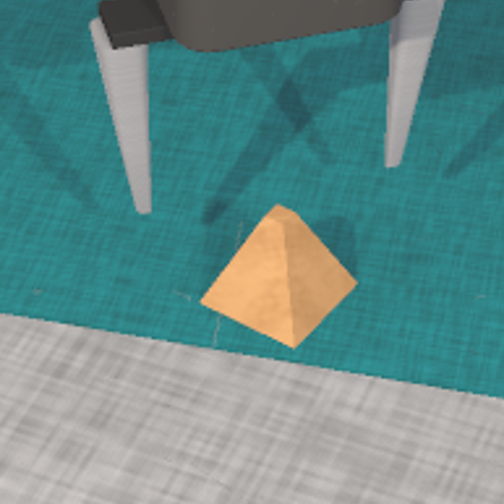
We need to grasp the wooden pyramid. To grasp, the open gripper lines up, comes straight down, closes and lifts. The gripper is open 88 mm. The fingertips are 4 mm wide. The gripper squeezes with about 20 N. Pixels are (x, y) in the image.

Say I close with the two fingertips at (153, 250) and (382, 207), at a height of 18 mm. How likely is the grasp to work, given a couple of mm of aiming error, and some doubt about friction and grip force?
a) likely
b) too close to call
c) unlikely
c
